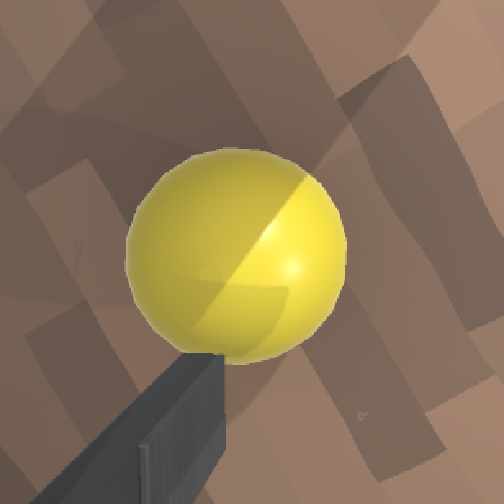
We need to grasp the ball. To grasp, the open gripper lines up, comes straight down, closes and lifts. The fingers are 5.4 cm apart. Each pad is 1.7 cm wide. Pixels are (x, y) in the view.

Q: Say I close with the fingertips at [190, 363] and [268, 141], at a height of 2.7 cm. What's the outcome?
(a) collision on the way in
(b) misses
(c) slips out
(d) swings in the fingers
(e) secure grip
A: e
